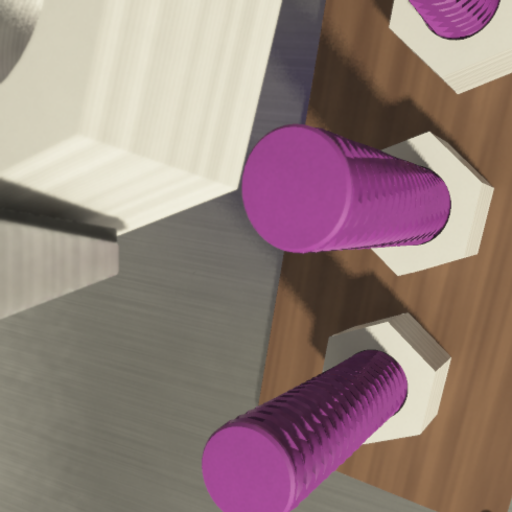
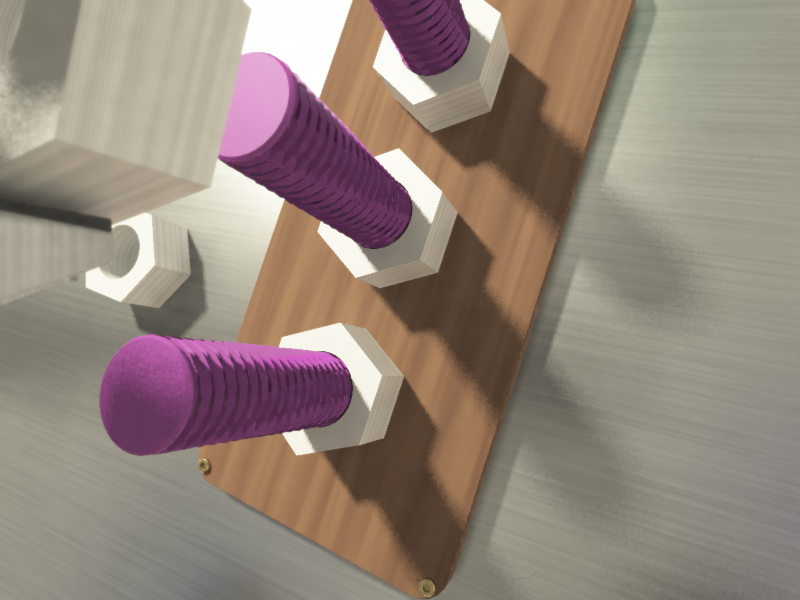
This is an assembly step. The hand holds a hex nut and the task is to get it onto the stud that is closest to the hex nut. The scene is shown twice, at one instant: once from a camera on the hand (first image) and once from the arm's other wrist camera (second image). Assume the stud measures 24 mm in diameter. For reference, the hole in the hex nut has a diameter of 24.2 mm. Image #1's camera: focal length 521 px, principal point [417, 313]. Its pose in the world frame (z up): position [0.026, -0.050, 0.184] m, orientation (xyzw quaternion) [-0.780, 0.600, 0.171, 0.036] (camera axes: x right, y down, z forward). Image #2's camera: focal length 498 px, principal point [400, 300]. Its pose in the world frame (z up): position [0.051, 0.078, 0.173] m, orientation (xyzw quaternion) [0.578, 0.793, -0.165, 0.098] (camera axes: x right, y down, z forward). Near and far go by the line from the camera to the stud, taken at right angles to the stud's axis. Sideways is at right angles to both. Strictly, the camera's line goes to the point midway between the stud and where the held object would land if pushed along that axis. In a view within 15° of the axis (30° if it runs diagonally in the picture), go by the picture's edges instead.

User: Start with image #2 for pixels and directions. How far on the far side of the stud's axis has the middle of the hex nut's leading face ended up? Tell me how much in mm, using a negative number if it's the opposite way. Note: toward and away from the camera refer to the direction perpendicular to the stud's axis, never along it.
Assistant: -10.4
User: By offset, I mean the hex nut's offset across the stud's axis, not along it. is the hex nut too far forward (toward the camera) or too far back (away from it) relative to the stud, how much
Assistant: too far forward, 10.4 mm
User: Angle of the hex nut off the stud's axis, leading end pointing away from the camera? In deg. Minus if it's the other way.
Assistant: 6
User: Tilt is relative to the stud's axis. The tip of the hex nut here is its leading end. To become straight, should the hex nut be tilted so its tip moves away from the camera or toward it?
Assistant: It should be tilted so its tip moves toward the camera.
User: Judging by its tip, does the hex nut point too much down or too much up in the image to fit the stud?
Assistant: up
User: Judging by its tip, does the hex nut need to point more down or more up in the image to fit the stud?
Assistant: down
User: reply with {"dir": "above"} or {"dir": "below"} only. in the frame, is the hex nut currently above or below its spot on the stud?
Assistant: {"dir": "below"}
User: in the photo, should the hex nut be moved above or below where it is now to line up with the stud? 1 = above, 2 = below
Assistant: 1
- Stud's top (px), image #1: [292, 189]
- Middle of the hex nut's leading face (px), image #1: [140, 75]
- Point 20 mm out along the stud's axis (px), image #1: [219, 178]
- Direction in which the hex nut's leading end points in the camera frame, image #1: [0.33, 0.00, 0.94]
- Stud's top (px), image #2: [241, 104]
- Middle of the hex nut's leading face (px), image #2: [121, 79]
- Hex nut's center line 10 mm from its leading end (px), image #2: [48, 43]
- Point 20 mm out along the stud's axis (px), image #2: [161, 39]
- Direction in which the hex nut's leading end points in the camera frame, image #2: [0.33, 0.00, 0.94]
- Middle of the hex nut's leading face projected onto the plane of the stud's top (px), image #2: [251, 163]
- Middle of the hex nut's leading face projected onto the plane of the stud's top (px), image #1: [268, 119]
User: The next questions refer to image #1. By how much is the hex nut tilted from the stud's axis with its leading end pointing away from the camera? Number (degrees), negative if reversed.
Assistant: -4
